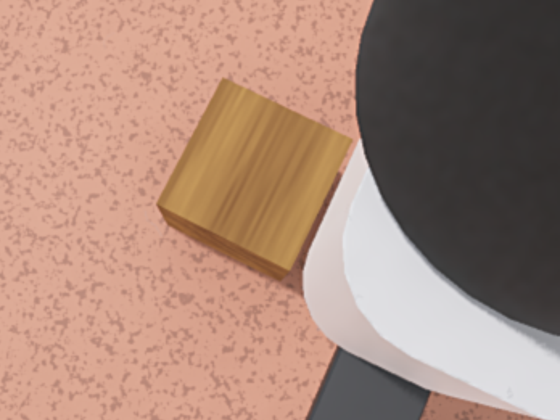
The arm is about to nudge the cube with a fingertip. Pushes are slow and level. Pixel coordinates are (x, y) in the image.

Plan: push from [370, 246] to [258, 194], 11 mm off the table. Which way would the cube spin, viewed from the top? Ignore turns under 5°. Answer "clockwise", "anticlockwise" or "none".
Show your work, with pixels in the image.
In the image, it goes mostly left.
The center of mass is at [253, 185]. Projected to the push's height, it's at [252, 191].
The push's line passes through the center of mass.
Pushing left, through the center of mass, slides it with almost no turn.
Answer: none
